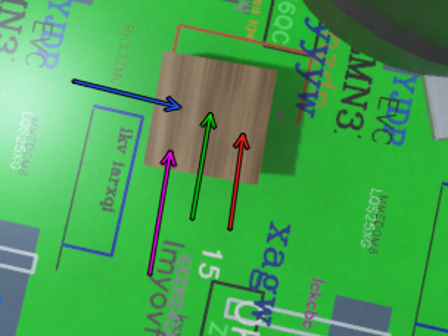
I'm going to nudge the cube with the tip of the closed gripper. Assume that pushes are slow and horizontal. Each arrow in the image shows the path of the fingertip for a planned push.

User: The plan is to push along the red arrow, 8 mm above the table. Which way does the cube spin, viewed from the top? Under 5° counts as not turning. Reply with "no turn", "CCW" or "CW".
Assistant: CCW
